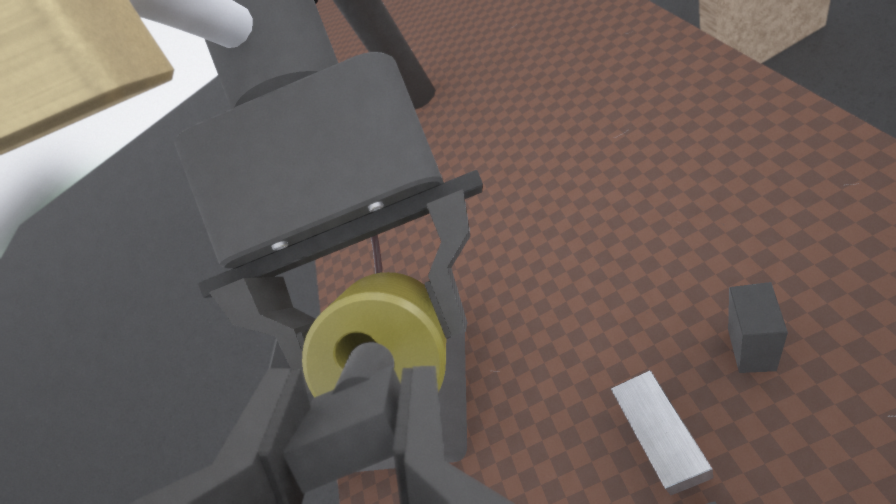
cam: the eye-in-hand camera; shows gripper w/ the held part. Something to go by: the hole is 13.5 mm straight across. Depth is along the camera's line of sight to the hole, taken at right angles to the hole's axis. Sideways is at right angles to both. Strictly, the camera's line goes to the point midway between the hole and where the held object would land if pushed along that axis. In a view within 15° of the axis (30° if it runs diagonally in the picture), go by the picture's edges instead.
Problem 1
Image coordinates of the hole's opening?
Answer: (357, 354)
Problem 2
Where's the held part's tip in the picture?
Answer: (371, 363)
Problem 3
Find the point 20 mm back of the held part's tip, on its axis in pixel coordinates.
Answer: (361, 395)
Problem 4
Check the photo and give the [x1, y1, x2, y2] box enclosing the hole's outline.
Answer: [334, 332, 379, 375]
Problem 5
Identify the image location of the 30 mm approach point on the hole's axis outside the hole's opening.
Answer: (330, 401)
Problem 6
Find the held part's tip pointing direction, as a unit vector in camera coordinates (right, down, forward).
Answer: [-0.06, -0.14, 0.99]
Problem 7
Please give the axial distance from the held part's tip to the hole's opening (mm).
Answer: 8.0
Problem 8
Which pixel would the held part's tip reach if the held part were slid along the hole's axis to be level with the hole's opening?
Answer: (376, 353)
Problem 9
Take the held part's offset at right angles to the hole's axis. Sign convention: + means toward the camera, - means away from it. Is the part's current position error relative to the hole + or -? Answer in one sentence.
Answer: The error is +.
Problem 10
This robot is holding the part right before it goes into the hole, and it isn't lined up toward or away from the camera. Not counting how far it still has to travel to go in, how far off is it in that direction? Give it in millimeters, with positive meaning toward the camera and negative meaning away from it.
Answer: +2.8 mm
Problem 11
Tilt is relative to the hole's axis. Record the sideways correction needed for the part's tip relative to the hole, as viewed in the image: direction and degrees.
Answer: Right, 3°
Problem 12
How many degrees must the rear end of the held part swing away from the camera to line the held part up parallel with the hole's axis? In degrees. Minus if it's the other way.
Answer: 2
